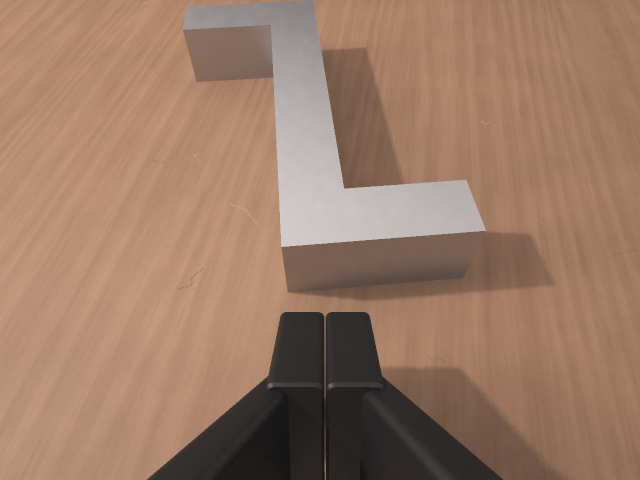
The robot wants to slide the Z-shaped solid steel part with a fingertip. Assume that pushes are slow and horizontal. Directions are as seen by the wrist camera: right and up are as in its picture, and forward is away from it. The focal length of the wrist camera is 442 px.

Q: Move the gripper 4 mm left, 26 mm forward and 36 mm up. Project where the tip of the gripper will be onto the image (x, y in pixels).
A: (311, 208)

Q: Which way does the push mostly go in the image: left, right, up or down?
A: up

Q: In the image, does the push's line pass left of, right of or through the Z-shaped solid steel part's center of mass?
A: Through it

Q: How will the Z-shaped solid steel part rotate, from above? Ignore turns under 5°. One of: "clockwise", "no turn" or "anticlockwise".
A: no turn

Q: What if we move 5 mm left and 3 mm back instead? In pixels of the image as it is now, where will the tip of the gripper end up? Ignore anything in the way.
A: (303, 366)

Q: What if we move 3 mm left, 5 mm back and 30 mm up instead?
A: (313, 227)
